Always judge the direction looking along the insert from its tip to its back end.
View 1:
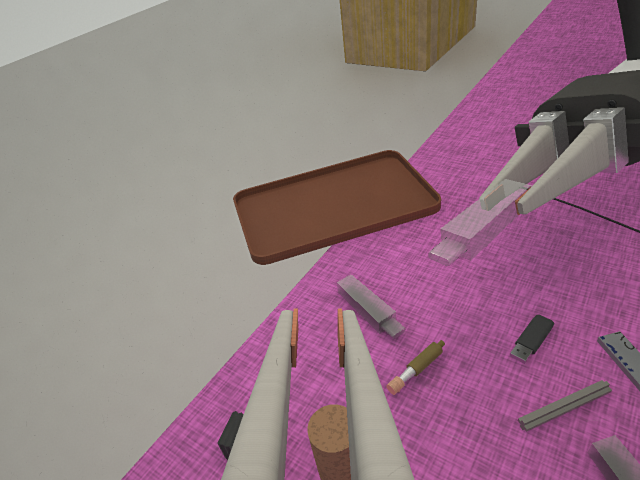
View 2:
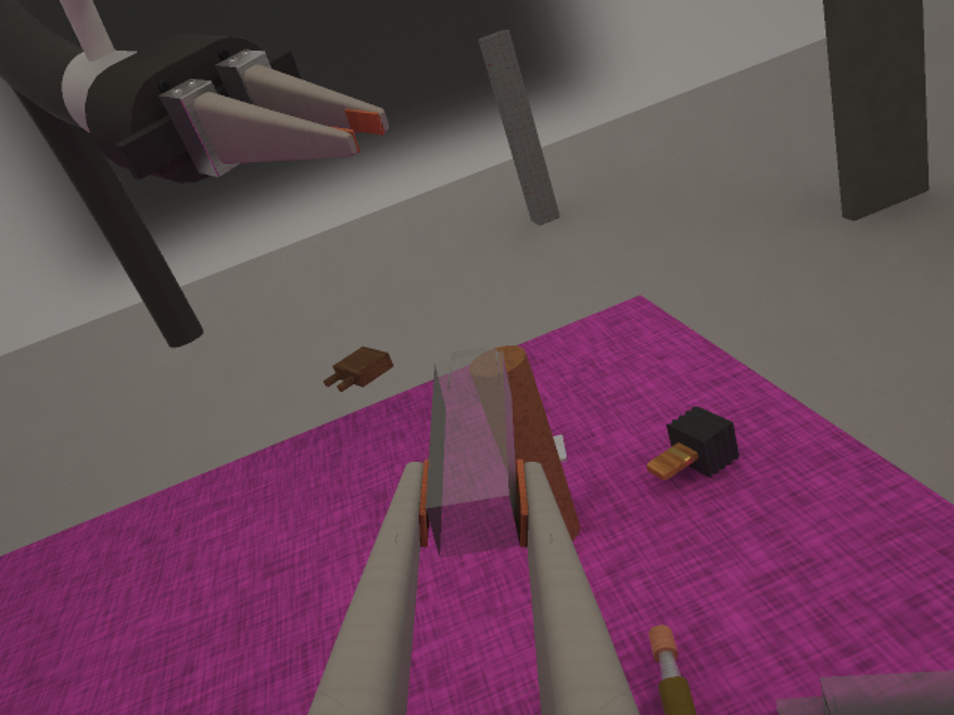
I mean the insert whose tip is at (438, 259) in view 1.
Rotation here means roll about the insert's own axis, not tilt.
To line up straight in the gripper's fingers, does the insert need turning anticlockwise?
yes
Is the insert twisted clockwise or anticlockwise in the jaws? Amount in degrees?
11° clockwise
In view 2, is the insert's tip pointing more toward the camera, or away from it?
away
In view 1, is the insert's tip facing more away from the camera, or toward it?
toward
